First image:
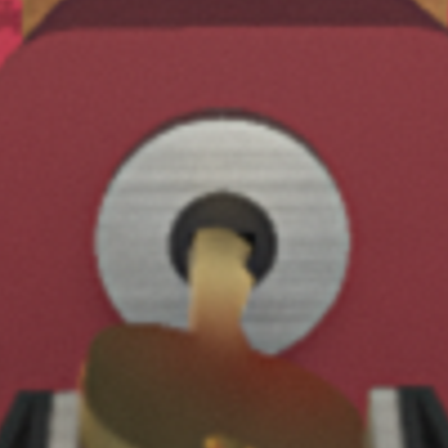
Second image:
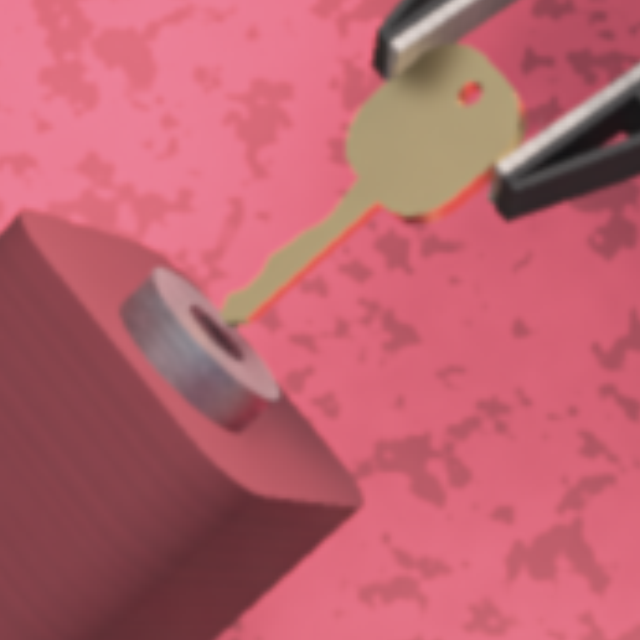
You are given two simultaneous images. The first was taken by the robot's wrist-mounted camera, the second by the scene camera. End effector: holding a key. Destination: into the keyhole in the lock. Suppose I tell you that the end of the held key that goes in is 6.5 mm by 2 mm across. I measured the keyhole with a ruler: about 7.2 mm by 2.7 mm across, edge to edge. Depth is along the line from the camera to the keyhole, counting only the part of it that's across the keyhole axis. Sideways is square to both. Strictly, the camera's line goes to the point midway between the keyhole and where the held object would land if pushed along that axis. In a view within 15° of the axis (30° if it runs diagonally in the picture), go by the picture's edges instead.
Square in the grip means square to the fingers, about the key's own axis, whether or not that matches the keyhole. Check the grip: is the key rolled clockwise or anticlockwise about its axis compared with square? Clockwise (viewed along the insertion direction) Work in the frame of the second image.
Clockwise
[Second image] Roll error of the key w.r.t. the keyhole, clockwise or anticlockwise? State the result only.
Clockwise
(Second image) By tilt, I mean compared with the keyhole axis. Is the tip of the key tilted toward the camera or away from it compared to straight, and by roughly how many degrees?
Toward the camera, 7°
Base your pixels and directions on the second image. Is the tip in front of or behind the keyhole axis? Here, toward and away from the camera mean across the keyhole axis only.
In front
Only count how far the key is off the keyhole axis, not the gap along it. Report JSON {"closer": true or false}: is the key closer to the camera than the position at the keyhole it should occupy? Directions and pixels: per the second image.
{"closer": true}
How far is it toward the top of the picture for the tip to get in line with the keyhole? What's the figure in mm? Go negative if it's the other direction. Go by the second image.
-0.5
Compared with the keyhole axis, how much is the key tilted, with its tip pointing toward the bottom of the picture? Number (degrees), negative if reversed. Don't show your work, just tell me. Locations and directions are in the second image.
-3
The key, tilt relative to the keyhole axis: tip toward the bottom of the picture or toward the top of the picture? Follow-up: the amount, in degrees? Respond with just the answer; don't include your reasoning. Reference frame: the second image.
Up, 3°
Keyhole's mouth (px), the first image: (223, 244)
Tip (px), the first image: (222, 237)
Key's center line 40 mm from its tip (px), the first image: (224, 408)
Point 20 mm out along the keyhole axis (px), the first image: (224, 296)
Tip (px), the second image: (225, 321)
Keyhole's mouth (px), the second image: (216, 333)
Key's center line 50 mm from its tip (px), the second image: (474, 97)
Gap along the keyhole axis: 2.6 mm
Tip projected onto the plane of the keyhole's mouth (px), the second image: (213, 332)
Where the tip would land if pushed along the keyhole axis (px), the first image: (222, 231)
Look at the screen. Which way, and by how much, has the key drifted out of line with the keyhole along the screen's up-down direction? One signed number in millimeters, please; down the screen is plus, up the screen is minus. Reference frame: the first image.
-1.6 mm
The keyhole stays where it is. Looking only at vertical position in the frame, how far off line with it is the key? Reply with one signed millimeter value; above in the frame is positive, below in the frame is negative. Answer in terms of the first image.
+1.6 mm
